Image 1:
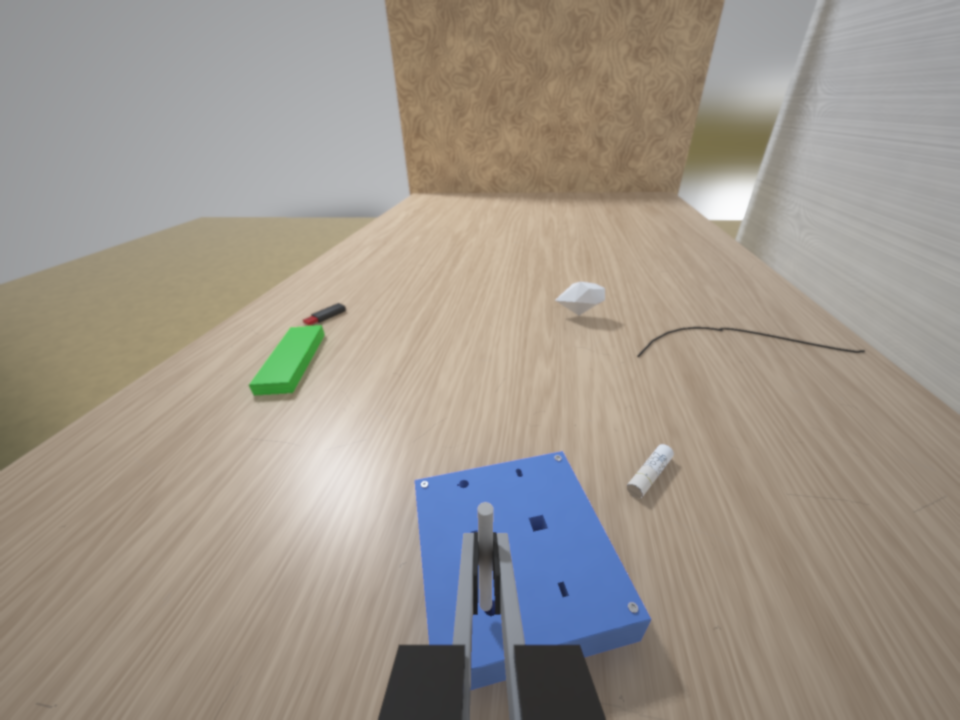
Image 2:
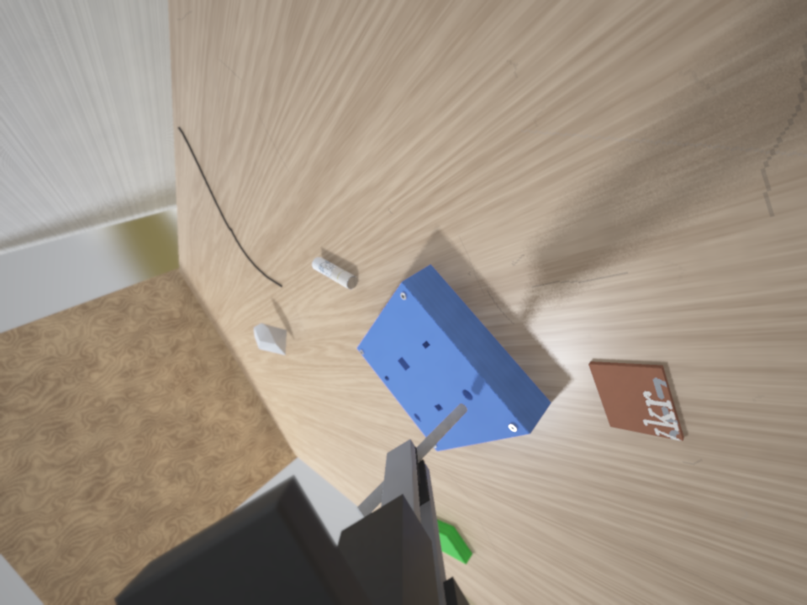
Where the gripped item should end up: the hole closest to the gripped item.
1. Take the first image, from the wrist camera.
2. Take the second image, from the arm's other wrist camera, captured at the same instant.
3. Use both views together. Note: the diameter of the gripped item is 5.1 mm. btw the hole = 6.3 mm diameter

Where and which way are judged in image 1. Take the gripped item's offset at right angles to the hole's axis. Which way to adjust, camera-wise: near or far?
Far.
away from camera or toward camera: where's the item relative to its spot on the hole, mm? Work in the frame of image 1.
toward camera, 1.6 mm
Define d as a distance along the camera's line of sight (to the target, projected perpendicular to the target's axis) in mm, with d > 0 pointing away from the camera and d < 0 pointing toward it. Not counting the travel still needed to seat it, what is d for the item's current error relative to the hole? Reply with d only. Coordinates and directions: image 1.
-1.6
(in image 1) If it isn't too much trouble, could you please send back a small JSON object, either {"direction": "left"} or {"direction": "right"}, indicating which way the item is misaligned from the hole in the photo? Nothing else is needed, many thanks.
{"direction": "left"}
